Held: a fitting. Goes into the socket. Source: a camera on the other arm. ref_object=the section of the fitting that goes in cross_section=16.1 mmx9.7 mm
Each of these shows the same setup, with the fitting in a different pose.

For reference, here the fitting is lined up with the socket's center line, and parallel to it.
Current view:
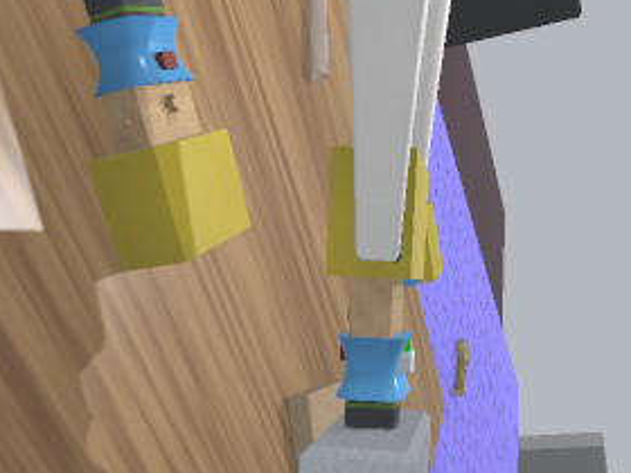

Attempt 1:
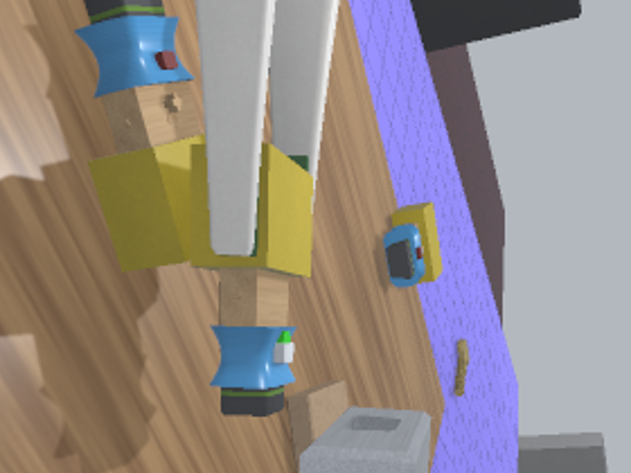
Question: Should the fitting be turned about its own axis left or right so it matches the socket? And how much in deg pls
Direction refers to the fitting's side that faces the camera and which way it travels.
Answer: right, 2 degrees

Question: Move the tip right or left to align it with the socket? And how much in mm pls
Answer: right, 24.9 mm

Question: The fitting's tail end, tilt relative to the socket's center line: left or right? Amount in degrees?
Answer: 0 degrees

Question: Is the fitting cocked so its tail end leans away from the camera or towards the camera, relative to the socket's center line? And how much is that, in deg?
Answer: away, 3 degrees

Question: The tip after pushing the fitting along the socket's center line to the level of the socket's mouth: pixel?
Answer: (254, 414)

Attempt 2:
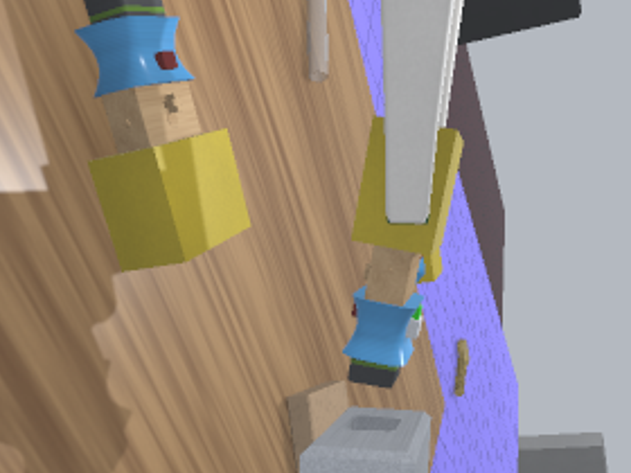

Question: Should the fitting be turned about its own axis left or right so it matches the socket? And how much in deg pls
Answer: 0 degrees

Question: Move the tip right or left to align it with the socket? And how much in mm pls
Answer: right, 0.2 mm

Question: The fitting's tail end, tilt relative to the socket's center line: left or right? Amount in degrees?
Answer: right, 8 degrees

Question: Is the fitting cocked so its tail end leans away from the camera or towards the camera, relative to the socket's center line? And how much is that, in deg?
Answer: towards, 7 degrees

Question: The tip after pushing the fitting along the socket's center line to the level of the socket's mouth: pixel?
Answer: (372, 414)

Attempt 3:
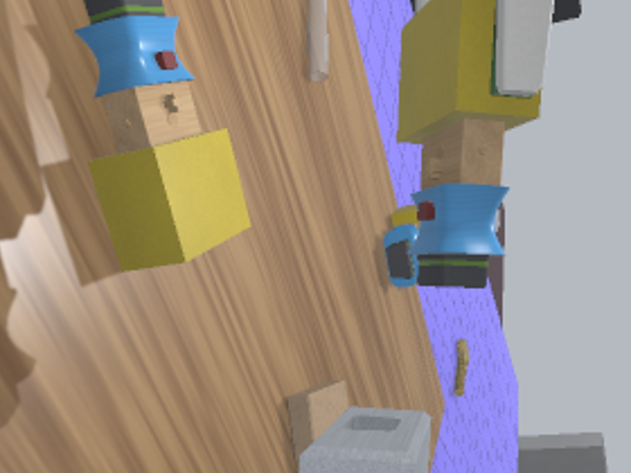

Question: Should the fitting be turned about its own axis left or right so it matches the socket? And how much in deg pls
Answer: left, 23 degrees

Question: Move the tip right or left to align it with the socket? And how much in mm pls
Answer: left, 14.3 mm

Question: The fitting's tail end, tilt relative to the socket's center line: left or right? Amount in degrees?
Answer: 0 degrees

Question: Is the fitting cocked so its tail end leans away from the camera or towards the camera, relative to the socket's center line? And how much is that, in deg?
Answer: 0 degrees

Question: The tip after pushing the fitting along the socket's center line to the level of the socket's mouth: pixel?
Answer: (443, 428)

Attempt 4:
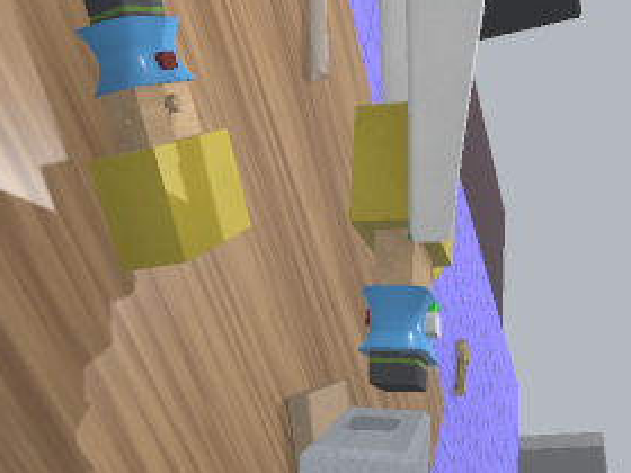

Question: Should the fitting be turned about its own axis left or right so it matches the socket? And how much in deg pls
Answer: right, 6 degrees

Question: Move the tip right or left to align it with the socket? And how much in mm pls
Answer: left, 4.9 mm

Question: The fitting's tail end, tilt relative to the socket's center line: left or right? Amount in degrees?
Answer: 0 degrees

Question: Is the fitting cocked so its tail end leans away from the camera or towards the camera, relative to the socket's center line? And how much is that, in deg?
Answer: away, 14 degrees

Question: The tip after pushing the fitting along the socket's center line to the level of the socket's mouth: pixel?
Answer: (397, 425)

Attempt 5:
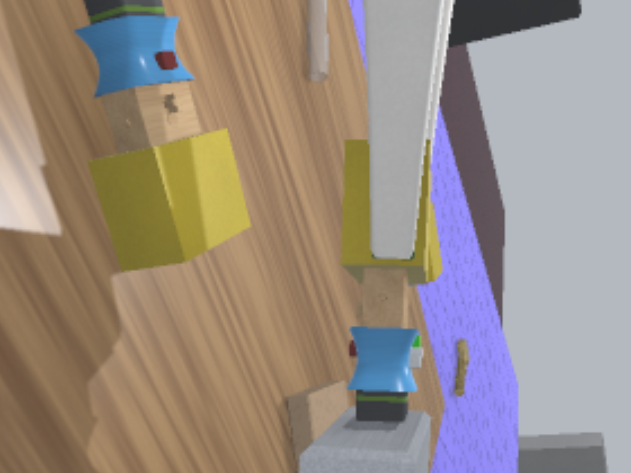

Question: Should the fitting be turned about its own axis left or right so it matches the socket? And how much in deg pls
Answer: left, 2 degrees

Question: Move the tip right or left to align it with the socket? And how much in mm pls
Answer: left, 1.8 mm

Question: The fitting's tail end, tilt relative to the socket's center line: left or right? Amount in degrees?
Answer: 0 degrees

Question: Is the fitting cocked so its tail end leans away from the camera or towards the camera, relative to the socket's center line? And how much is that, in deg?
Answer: away, 6 degrees

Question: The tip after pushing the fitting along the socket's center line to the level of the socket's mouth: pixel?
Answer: (382, 423)

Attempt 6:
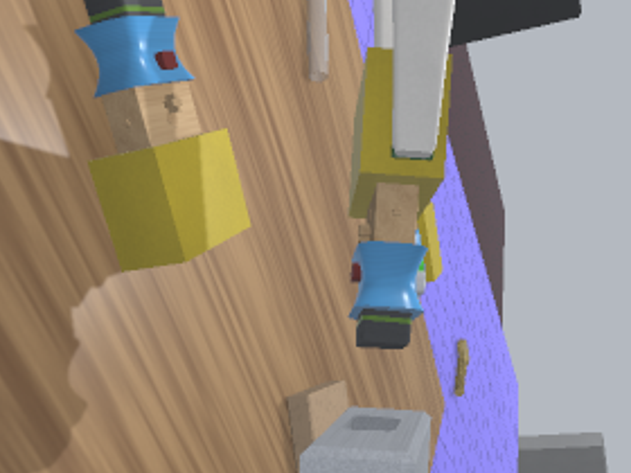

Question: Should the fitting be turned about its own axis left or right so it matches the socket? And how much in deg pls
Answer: left, 12 degrees

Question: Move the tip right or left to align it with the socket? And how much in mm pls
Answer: left, 1.1 mm

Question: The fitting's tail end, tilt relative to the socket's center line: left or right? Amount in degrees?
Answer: right, 1 degree

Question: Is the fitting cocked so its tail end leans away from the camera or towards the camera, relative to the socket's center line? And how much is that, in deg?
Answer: away, 9 degrees

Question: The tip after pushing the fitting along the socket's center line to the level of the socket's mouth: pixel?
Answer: (378, 424)

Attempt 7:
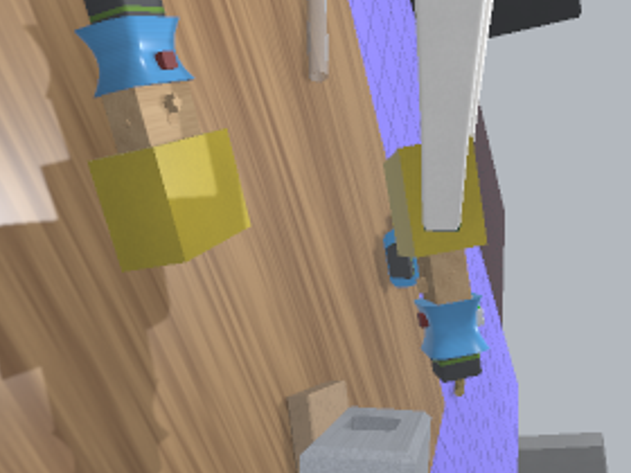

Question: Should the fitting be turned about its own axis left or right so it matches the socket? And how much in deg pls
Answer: left, 12 degrees

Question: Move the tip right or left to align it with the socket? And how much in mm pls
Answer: left, 17.9 mm

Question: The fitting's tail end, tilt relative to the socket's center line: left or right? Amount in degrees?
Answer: left, 12 degrees

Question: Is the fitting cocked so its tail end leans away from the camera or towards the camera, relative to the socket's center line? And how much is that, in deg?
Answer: towards, 4 degrees

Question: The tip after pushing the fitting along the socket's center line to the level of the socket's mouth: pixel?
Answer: (455, 405)
